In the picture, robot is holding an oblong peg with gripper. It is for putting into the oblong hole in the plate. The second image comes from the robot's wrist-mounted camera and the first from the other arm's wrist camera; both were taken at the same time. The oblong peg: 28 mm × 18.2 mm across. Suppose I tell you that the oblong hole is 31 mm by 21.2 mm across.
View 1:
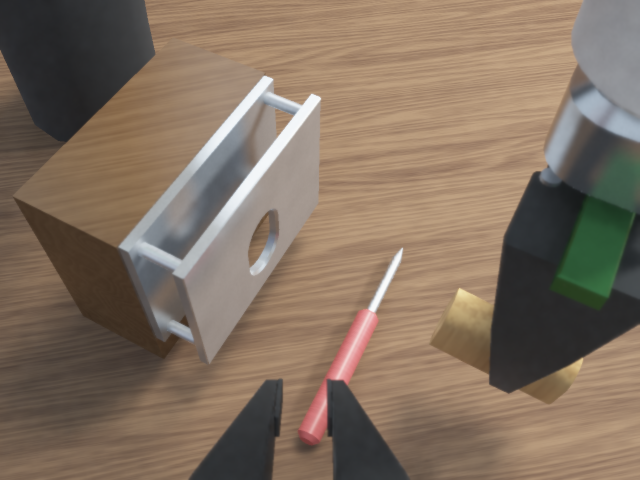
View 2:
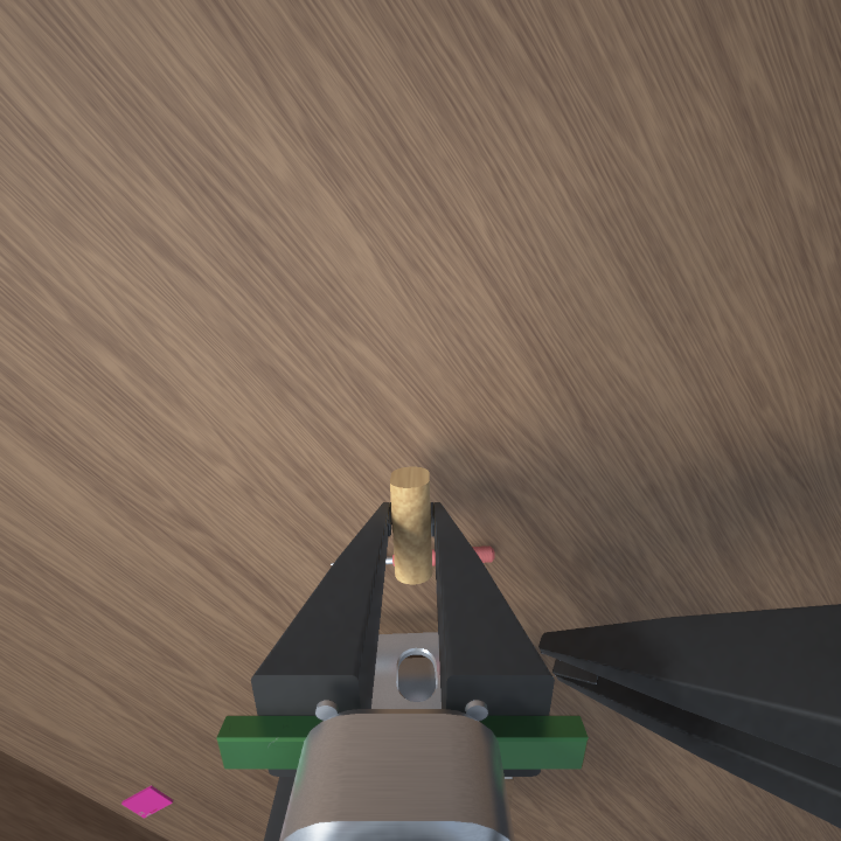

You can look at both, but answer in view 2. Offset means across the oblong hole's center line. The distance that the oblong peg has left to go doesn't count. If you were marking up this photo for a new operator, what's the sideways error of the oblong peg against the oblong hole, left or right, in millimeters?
Left, 1.2 mm

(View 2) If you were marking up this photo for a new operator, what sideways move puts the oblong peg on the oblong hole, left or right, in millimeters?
Right, 1.2 mm

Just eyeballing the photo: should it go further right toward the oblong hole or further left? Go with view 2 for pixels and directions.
It should go further right.

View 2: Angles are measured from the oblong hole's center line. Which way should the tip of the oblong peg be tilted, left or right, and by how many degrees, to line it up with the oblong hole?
Left, 2 degrees

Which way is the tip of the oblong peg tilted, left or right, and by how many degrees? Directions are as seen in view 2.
Right, 2 degrees

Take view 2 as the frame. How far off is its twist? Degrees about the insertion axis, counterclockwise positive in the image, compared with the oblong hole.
-3

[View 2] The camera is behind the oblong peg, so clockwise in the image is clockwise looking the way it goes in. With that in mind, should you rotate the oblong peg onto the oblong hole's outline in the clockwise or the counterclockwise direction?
Rotate it in the counterclockwise direction.

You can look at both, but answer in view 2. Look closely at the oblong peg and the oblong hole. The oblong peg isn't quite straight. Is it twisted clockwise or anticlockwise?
clockwise

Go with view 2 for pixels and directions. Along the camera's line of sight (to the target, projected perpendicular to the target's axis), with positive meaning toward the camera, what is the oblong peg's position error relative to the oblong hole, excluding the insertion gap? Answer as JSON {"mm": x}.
{"mm": 3.5}

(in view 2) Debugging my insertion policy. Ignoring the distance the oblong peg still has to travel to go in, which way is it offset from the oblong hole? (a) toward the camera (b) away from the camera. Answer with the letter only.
a

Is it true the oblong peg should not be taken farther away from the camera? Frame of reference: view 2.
No

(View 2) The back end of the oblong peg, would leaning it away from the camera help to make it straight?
No

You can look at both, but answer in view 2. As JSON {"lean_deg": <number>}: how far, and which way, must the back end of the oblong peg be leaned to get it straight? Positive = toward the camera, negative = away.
{"lean_deg": 7}
